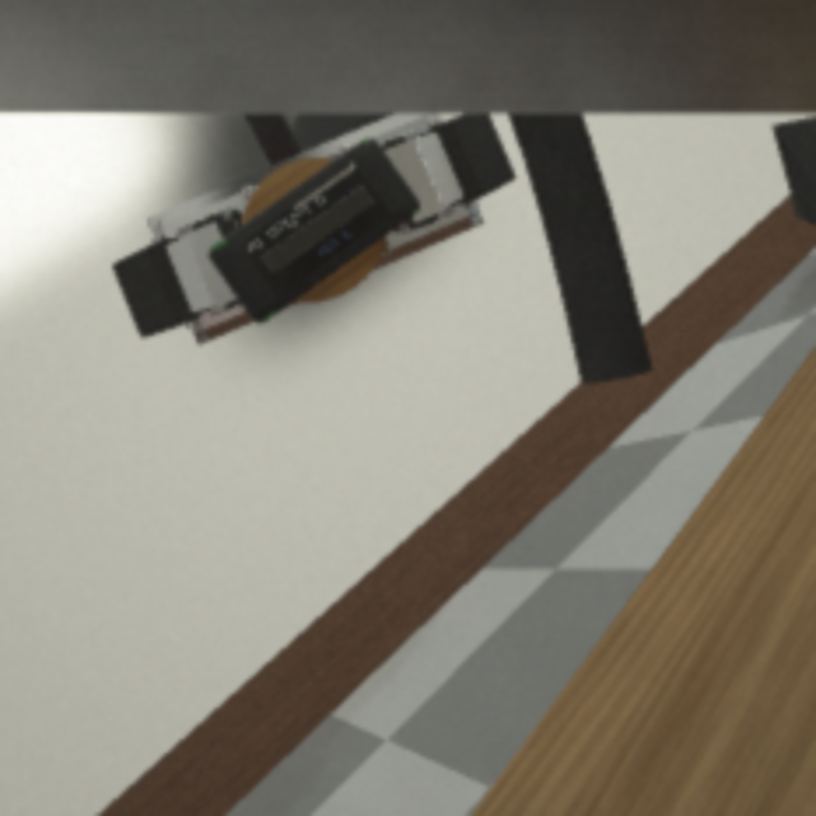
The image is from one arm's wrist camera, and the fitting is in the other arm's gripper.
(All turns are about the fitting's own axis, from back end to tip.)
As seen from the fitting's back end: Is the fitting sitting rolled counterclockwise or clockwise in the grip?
Clockwise
